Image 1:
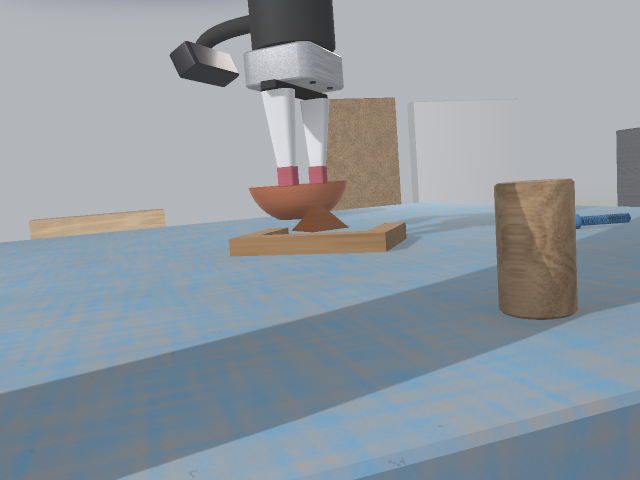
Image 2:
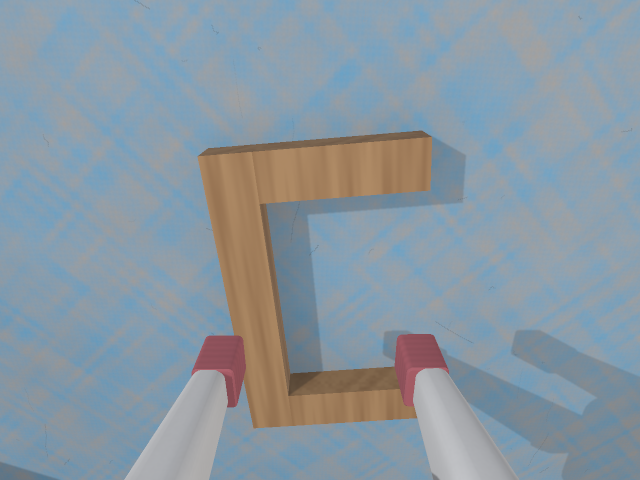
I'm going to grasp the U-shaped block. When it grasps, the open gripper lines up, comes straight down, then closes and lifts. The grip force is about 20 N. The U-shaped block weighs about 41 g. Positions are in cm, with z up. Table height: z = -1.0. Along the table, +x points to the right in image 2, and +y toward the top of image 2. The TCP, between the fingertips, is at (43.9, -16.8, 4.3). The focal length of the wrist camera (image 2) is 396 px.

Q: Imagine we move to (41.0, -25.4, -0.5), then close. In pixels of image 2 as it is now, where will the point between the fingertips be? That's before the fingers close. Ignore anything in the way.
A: (262, 427)

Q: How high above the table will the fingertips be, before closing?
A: 0.5 cm

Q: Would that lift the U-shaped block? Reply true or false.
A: false

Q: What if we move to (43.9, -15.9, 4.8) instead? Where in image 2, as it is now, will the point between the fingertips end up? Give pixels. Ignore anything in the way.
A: (320, 341)

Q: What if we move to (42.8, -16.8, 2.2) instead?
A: (287, 312)
